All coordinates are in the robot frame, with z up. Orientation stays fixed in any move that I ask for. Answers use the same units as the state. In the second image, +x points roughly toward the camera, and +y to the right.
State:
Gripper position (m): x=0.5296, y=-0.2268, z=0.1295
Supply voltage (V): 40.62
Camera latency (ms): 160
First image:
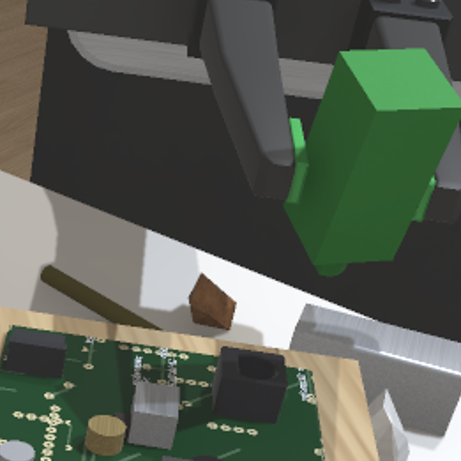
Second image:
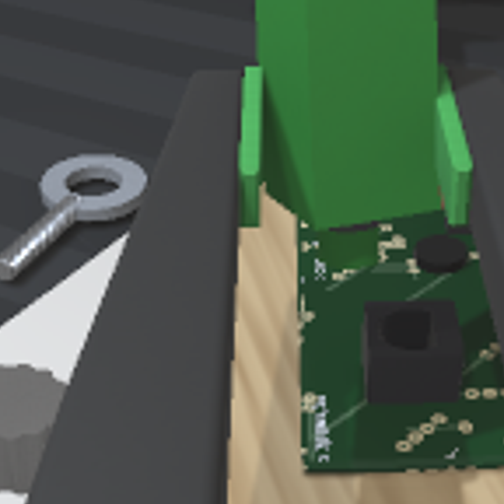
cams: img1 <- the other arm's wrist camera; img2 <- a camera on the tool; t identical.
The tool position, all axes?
x=0.5296, y=-0.2268, z=0.1295
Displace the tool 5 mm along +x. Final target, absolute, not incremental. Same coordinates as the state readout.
x=0.5346, y=-0.2268, z=0.1295
